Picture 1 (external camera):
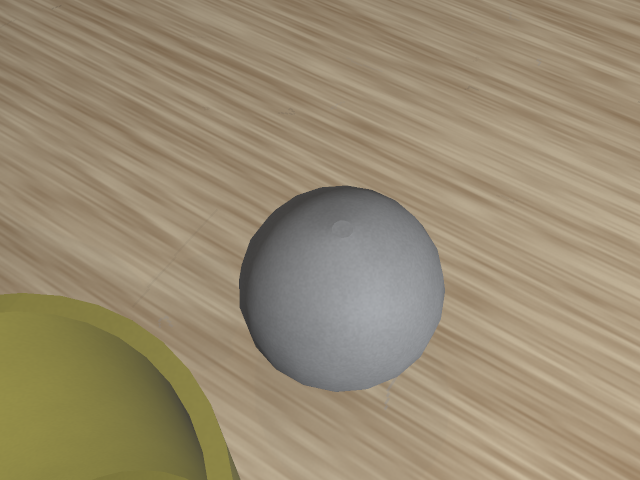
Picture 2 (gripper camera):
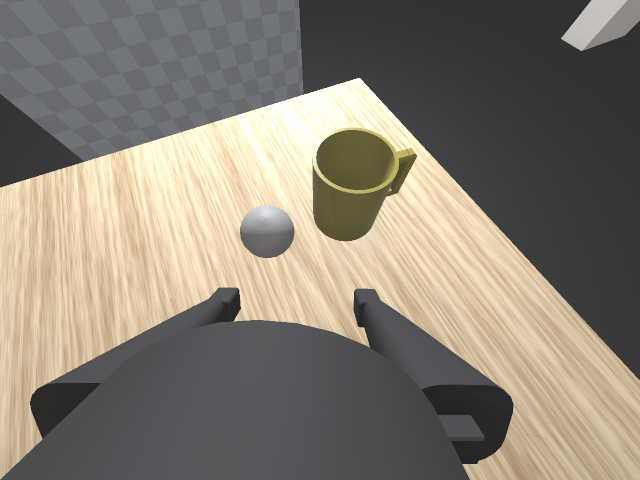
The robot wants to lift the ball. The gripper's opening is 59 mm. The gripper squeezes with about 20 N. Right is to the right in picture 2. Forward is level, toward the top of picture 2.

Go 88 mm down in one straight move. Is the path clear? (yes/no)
yes
